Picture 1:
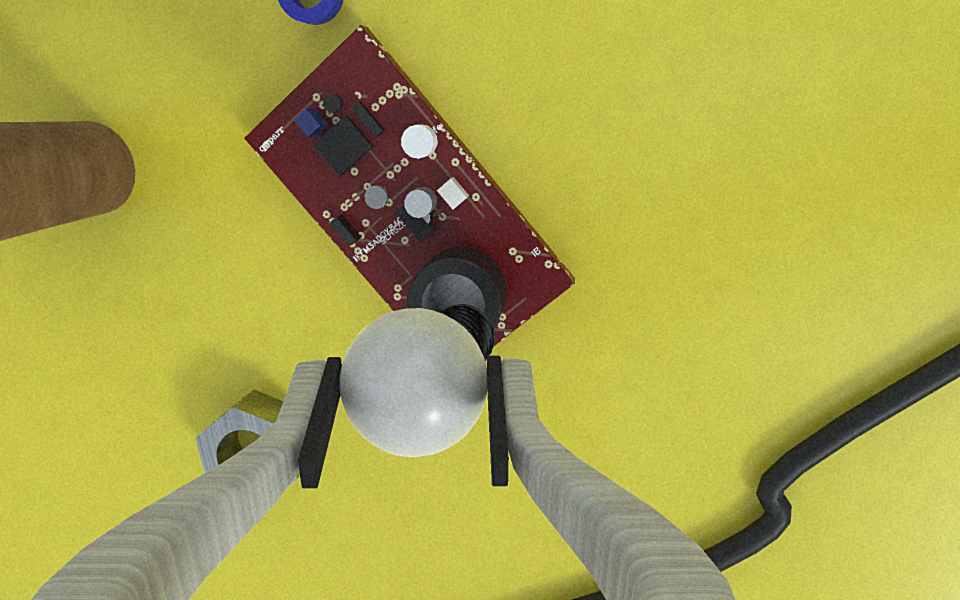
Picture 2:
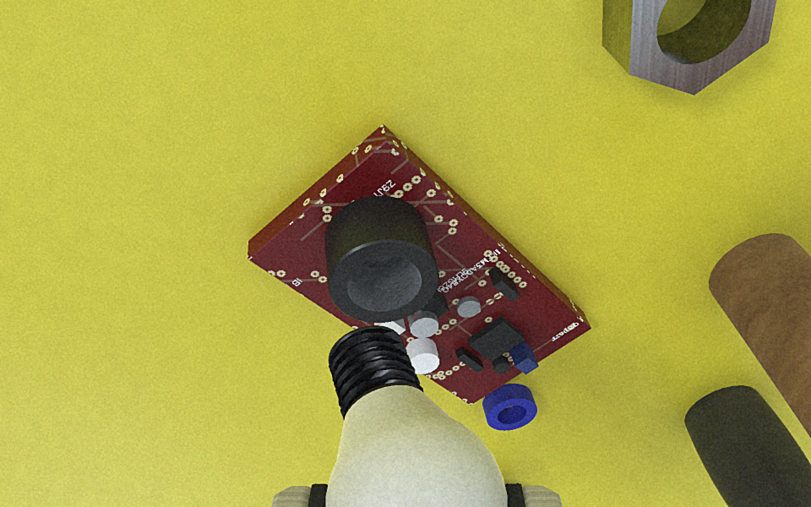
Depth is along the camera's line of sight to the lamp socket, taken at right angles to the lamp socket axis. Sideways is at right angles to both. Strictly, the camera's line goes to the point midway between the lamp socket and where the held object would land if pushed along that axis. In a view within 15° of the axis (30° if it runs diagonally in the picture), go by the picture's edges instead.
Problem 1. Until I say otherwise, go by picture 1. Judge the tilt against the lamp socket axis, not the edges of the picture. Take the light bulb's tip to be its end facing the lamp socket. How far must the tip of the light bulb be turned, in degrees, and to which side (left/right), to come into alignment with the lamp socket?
7 degrees, left
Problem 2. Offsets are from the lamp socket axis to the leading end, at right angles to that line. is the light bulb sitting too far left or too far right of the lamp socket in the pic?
too far right
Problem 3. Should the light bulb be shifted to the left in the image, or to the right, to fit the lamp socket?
It should be shifted to the left.
